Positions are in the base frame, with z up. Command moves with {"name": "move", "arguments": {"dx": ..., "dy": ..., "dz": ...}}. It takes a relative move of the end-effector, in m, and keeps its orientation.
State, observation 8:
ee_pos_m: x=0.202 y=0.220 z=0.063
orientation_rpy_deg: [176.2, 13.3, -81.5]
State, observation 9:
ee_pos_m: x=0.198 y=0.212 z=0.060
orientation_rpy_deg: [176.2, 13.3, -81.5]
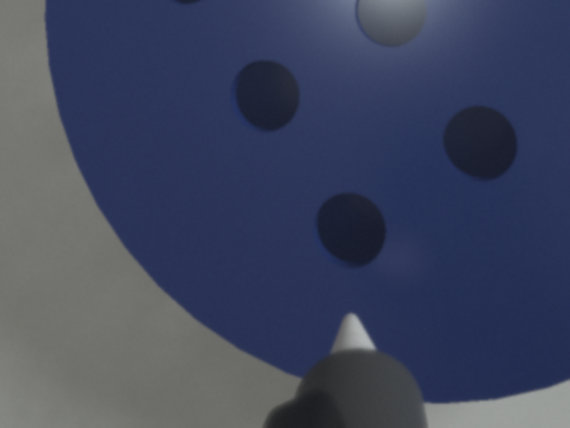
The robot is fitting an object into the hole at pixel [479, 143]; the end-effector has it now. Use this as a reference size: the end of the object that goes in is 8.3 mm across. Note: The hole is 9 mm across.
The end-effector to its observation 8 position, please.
{"name": "move", "arguments": {"dx": 0.004, "dy": 0.008, "dz": 0.003}}
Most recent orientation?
[176.2, 13.3, -81.5]
